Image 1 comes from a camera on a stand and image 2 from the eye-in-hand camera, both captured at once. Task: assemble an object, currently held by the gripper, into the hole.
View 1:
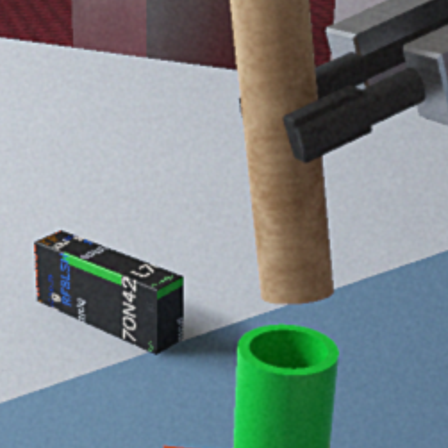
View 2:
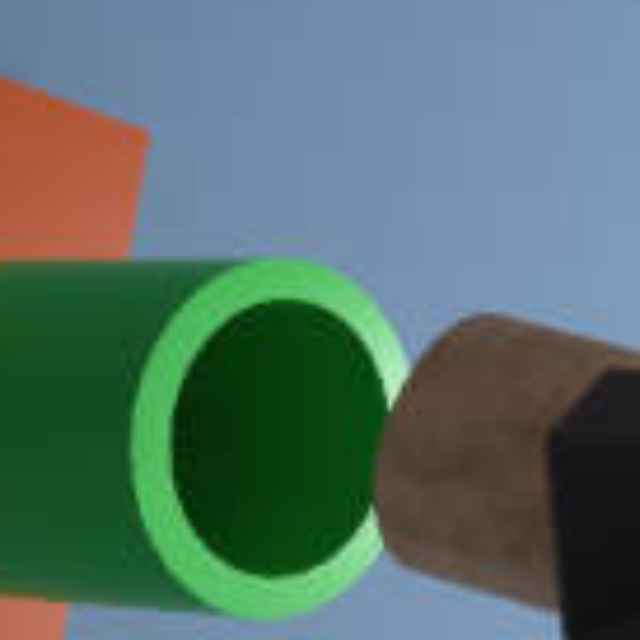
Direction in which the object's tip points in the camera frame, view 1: [0.14, 0.97, 0.22]
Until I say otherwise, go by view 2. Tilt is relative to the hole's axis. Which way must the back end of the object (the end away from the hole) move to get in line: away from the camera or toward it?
Toward it
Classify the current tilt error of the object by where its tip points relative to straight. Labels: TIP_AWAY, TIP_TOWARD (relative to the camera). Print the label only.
TIP_TOWARD
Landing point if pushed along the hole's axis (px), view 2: (274, 435)
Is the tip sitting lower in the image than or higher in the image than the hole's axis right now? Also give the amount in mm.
0.2 mm higher
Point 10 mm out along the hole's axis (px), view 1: (289, 321)
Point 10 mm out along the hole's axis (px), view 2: (382, 441)
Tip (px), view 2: (463, 442)
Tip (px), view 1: (297, 294)
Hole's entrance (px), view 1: (287, 348)
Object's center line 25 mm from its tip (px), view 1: (289, 215)
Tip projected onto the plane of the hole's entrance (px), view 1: (293, 349)
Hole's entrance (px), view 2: (289, 438)
